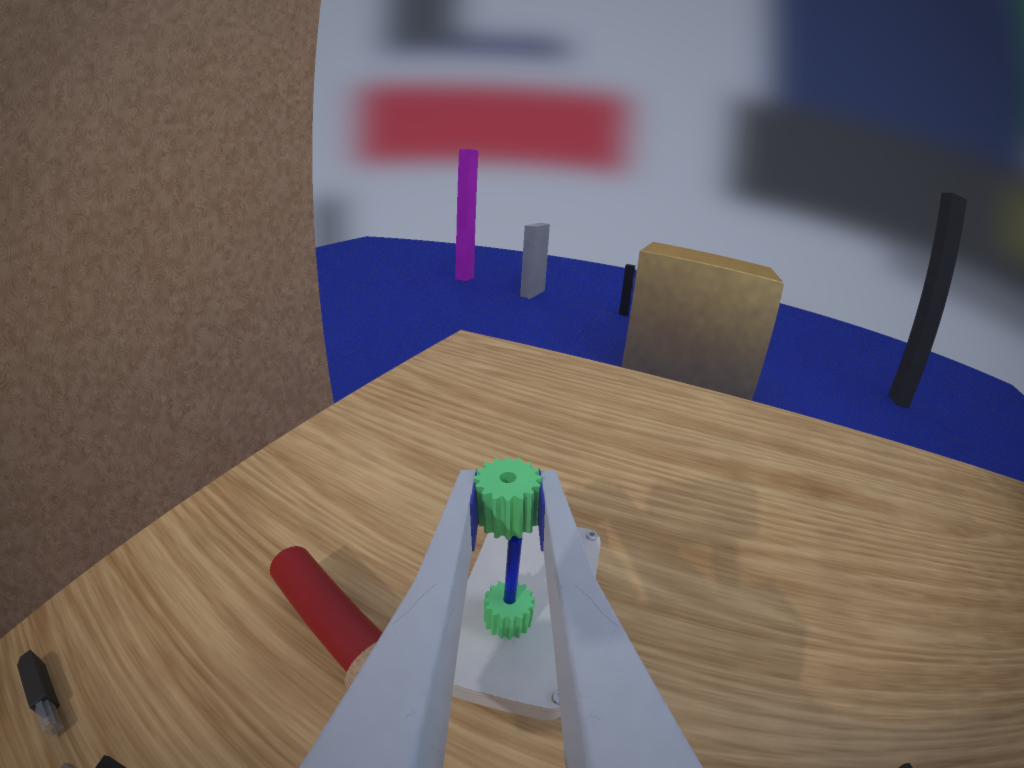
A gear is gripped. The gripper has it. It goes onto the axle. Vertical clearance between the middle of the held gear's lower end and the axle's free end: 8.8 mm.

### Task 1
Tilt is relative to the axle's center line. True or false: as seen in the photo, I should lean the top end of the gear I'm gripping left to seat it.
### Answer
False
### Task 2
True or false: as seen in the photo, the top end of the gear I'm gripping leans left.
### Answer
True
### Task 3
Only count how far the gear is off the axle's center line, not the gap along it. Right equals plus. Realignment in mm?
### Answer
3 mm
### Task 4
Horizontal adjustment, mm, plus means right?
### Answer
3 mm
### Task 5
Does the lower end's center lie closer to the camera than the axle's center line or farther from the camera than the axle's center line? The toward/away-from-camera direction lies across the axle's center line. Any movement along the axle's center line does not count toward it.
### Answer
farther
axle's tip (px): (515, 537)
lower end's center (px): (508, 516)
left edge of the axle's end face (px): (509, 536)
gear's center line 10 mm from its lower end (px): (507, 495)
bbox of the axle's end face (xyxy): [509, 532, 521, 541]
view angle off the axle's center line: 42.0 degrees
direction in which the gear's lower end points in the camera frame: [0.00, 0.89, 0.46]
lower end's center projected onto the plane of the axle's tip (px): (506, 534)
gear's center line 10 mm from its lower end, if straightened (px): (509, 495)
